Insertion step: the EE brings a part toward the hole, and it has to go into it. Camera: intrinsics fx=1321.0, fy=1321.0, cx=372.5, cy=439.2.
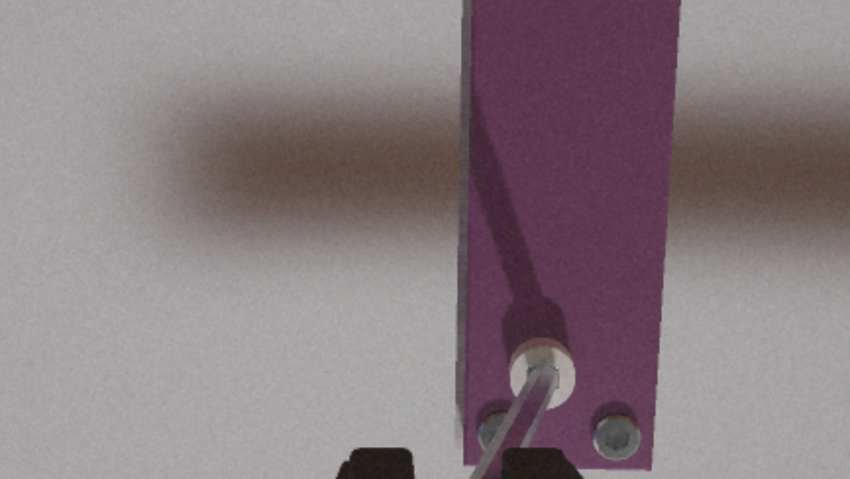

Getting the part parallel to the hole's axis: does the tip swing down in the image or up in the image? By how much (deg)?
0°

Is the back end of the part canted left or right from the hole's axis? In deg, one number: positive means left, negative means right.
9

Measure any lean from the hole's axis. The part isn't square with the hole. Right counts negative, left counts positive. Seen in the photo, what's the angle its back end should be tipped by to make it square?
-9°
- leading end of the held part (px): (545, 377)
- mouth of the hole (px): (542, 378)
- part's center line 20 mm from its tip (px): (525, 415)
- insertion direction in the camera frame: [0.08, -0.28, 0.95]
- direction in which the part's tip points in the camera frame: [0.24, -0.28, 0.93]
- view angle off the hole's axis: 14°
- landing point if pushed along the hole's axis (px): (544, 375)
